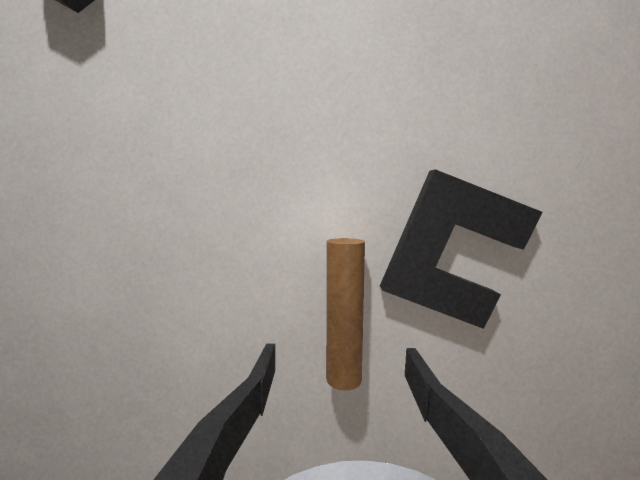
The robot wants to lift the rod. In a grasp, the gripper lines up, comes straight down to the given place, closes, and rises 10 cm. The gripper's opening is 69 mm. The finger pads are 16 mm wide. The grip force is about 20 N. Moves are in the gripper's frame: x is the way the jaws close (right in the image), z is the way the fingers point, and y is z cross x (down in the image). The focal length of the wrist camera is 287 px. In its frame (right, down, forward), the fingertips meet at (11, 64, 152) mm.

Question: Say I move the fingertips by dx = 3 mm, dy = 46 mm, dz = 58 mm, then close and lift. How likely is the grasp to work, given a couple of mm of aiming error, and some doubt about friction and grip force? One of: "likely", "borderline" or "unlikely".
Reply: borderline

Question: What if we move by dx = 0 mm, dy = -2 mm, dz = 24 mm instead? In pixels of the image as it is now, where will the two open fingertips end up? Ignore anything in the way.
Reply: (282, 332) and (394, 336)

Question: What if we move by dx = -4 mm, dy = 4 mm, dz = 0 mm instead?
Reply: (268, 363) and (398, 367)
